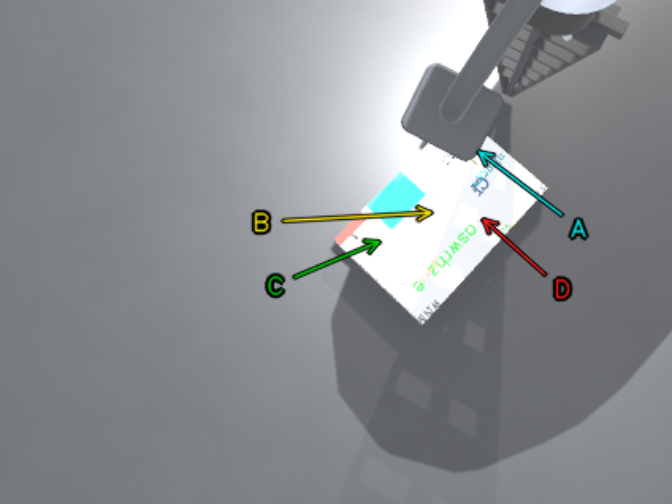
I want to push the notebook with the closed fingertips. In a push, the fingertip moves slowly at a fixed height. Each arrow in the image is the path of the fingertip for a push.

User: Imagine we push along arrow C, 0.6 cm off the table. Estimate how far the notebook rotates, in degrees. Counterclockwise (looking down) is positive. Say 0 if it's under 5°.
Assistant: 0

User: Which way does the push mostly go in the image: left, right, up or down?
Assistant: right

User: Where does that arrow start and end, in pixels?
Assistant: From (294, 277) to (378, 241)
